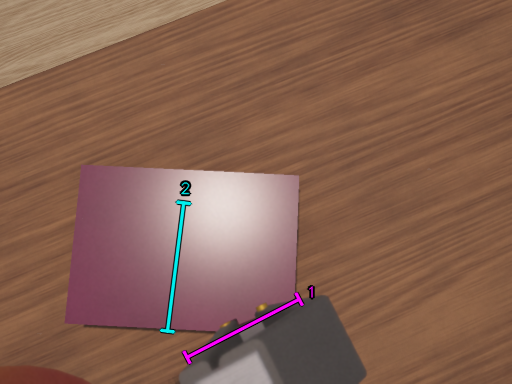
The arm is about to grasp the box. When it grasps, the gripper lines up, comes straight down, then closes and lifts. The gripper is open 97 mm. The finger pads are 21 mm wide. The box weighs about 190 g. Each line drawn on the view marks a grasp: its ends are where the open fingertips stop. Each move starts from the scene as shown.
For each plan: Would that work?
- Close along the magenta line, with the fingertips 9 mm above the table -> No
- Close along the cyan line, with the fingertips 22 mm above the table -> No
